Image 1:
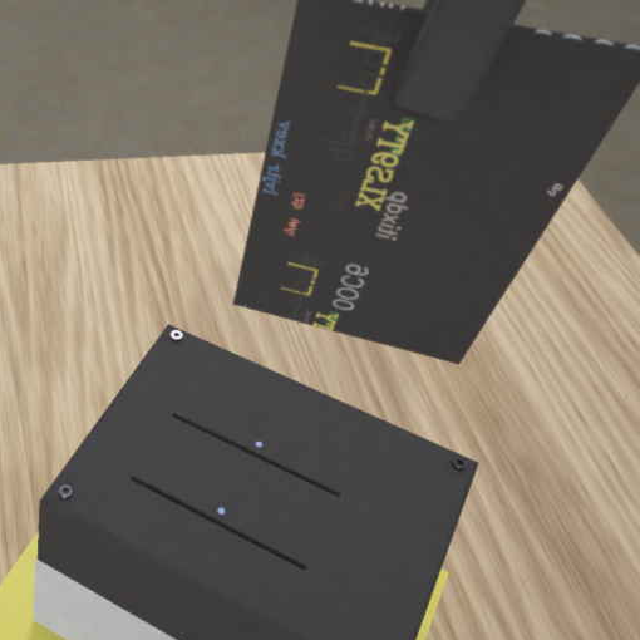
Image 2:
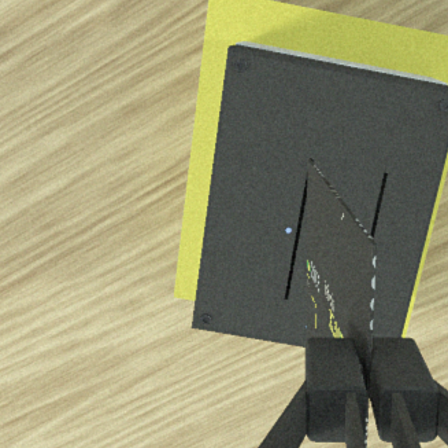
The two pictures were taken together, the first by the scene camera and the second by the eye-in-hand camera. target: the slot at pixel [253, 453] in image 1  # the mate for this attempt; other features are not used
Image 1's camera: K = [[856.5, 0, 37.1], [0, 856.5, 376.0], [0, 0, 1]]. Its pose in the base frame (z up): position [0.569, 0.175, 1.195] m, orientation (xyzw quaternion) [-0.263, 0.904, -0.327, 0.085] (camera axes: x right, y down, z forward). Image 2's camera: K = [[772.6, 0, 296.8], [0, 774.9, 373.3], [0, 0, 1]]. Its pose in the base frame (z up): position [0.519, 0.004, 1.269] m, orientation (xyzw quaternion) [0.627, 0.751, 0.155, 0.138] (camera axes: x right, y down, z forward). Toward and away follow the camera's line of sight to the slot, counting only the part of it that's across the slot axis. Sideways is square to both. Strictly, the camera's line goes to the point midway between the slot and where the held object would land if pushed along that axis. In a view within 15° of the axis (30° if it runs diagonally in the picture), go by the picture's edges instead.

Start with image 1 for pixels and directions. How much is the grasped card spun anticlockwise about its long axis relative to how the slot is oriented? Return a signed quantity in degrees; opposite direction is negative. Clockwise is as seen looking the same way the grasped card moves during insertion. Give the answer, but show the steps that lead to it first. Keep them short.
Across its leading end, its midline runs from (238, 305) to (452, 361)
Matched to the slot, that would run from (244, 292) to (448, 376)
So it's rolled about 10° anticlockwise
Answer: +10
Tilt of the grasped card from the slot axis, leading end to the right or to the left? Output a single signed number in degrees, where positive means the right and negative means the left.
+1
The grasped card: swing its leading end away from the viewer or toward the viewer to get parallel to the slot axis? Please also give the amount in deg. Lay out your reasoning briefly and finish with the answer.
If it were straight, the grasped card would be seen about 46° from end-on
It's seen about 38° from end-on
Its back end leans 46 - 38 = 8° toward the viewer, so its leading end points away from the viewer
Answer: toward, 8°
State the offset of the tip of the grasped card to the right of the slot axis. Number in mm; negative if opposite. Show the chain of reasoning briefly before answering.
Leading end at (342, 332), slot at (253, 453)
Gap along the axis ≈ 62.1 mm
Pushed straight in, it lands at (281, 472)
Its miss has a component of 32.7 px to the right
Scale that way ≈ 3.45 px/mm
Offset = 32.7 / 3.45 = 9.5 mm
Answer: +9.5
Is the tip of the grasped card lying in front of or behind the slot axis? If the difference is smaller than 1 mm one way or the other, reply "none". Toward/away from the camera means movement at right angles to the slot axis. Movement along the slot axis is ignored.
in front
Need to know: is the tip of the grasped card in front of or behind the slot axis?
in front
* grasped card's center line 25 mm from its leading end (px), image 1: (369, 266)
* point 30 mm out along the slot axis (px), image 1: (277, 392)
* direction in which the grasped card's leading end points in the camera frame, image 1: [0.06, 0.54, 0.84]
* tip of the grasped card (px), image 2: (308, 251)
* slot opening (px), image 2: (298, 231)
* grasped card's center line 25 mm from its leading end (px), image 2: (321, 277)
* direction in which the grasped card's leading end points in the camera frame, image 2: [-0.13, -0.43, 0.89]
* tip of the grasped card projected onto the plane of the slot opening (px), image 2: (308, 207)
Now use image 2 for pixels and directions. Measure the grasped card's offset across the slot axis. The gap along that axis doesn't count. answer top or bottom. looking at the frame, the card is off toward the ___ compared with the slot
top
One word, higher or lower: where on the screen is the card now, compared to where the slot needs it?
higher
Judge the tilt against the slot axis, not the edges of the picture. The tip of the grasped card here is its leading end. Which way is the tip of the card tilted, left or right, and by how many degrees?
Left, 8 degrees
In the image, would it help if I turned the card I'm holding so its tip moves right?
Yes
